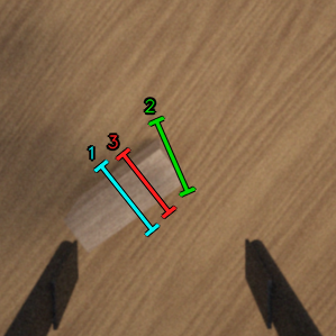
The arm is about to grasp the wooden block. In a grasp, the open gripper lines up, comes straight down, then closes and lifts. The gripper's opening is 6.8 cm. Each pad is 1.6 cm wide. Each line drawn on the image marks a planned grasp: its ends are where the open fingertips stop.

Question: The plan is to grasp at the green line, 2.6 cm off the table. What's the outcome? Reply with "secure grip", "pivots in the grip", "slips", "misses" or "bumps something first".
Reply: secure grip
